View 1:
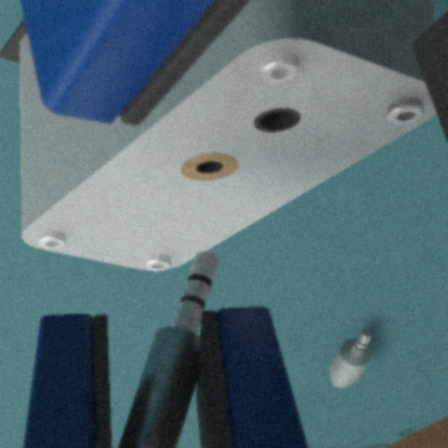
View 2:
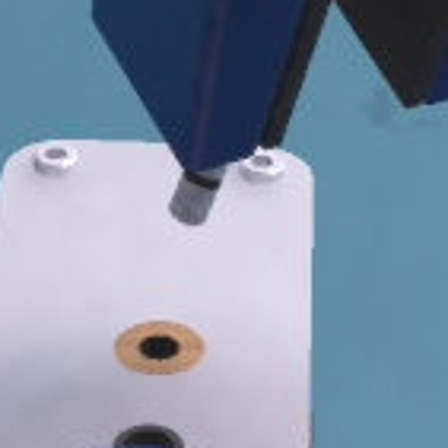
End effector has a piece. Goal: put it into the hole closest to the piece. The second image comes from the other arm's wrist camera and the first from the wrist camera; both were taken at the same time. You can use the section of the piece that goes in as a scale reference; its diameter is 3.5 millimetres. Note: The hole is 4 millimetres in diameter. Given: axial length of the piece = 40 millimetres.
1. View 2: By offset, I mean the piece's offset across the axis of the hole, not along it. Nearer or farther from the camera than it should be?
nearer

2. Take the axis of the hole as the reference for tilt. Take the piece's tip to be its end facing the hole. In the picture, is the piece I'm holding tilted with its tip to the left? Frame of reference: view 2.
Yes

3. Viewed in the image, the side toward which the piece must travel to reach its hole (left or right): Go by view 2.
Left
